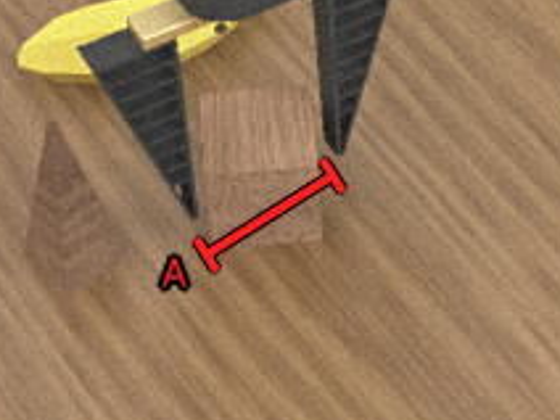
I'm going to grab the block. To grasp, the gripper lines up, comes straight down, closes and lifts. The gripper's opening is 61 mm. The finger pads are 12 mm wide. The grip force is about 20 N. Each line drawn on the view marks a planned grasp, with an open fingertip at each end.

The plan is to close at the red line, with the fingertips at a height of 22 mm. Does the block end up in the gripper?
No
